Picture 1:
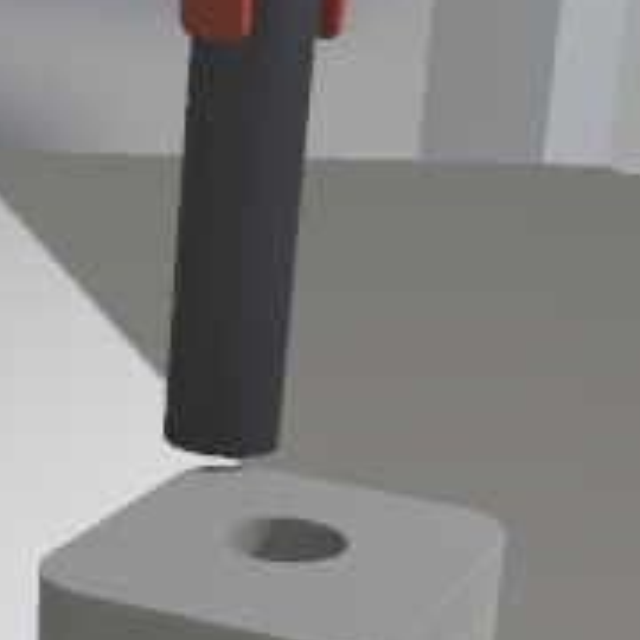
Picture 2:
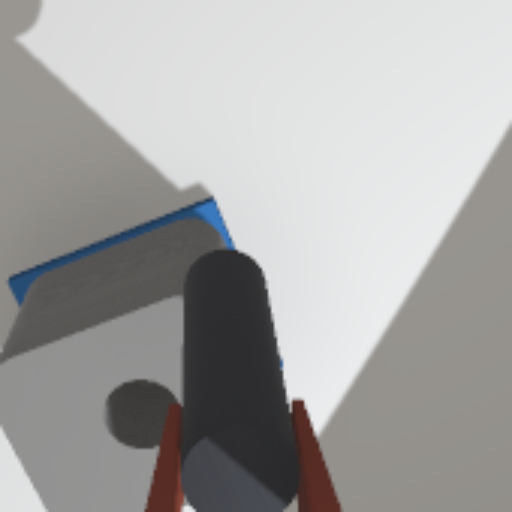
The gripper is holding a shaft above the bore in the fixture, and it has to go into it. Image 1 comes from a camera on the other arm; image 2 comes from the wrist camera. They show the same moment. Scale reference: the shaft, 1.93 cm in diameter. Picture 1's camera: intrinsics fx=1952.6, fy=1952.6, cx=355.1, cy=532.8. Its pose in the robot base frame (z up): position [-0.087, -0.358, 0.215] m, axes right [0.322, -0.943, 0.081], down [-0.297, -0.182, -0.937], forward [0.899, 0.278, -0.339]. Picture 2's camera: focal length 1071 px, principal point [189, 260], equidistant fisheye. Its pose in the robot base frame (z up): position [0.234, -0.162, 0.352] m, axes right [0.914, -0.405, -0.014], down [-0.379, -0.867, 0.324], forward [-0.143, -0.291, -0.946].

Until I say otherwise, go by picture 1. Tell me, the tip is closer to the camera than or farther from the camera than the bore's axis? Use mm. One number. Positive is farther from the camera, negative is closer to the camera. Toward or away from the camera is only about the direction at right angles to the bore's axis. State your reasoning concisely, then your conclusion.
Picture 1: tip at [220, 439], bore at [283, 538]
Picture 2: tip at [225, 287], bore at [142, 414]
Let g be the gap along the axis, d the offset away from picture 1's camera, and s the offset to the right in picture 1
s ≈ -10.8 mm
In picture 1 it looks 15.8 mm out along the axis: 0.94 g + 0.34 d + 0.01 s = 15.8
In picture 2 it looks -31.7 mm out along the axis: 0.46 g - 0.69 d + 0.55 s = -31.7
Solving: g = 2.8 mm, d = 39.2 mm
Answer: 39.2

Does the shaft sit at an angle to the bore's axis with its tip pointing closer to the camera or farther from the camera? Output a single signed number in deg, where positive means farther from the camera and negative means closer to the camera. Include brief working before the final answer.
If it were straight, the shaft would be seen about 73° from end-on
It's seen about 73° from end-on
Its rear end leans 73 - 73 = 0°
Answer: 0
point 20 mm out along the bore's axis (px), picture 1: [292, 410]
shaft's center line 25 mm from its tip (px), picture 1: [232, 293]
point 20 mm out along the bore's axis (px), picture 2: [137, 454]
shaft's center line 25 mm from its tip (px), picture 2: [228, 330]
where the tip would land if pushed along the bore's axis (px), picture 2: [224, 284]
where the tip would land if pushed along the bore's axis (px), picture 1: [220, 454]

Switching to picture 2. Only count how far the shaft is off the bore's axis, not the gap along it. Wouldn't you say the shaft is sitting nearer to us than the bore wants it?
Yes

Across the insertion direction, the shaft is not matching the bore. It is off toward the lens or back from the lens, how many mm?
Toward the lens, 35.7 mm.
